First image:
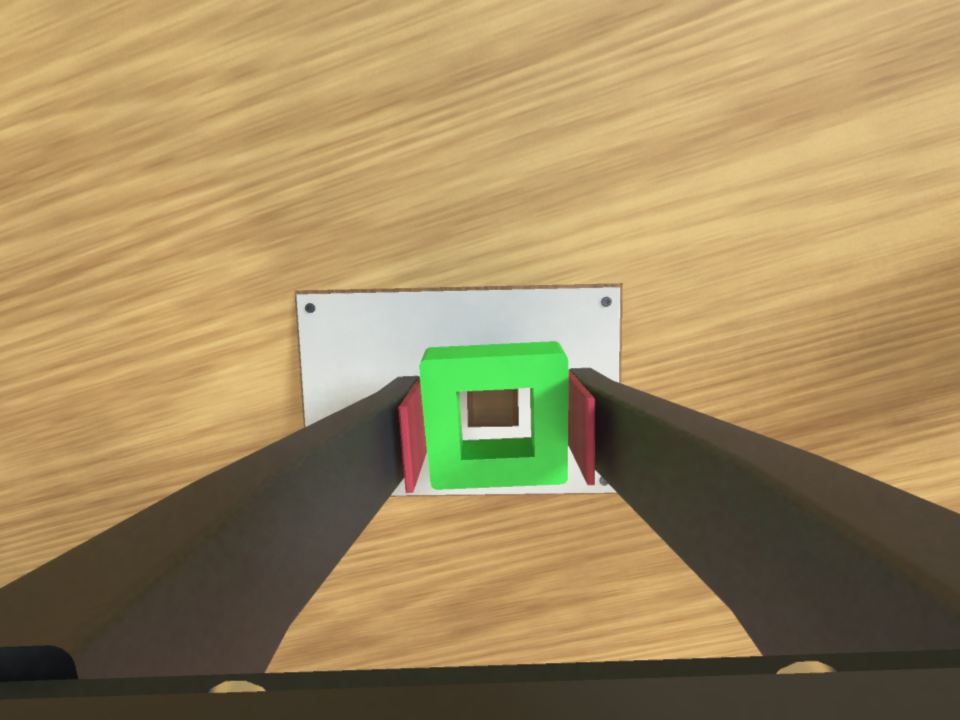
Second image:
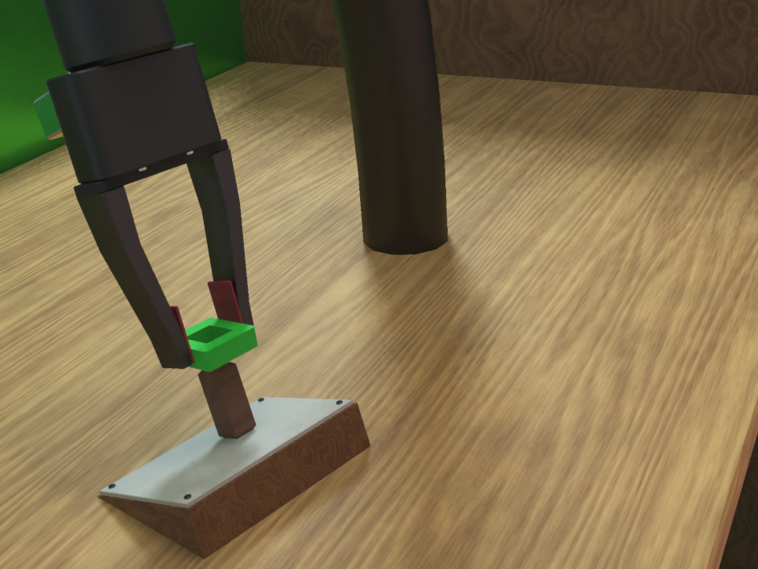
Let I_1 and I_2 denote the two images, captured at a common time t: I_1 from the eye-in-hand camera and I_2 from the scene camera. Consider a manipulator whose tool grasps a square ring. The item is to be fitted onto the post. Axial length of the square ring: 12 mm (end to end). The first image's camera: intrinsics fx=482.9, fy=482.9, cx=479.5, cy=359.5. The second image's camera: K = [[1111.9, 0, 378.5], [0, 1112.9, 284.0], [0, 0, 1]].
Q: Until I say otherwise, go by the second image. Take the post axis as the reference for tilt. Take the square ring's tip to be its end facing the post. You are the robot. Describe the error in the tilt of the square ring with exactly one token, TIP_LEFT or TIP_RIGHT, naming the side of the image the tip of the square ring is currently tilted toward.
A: TIP_LEFT

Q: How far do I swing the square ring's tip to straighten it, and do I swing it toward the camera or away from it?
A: 8.6°, toward the camera

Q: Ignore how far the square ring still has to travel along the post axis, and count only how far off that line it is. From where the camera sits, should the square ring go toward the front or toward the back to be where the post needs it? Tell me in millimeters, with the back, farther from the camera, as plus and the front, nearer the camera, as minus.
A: -0.8 mm

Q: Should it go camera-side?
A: Yes.

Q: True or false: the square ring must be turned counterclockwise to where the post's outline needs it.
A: False
